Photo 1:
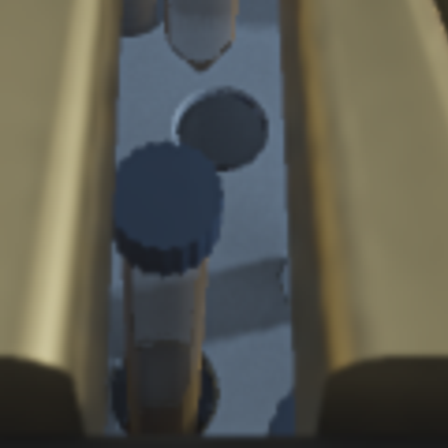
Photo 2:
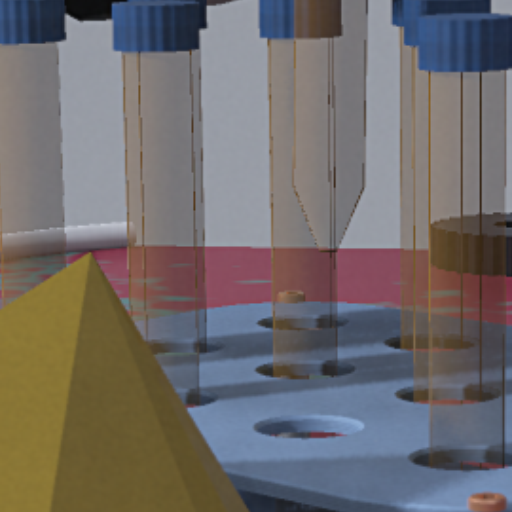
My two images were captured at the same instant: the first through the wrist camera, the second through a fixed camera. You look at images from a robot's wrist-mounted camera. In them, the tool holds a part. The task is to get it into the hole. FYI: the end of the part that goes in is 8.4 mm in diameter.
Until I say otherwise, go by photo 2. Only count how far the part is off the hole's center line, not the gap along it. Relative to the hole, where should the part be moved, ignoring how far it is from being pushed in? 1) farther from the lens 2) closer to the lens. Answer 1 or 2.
2
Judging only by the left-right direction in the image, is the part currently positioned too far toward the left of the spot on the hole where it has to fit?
No
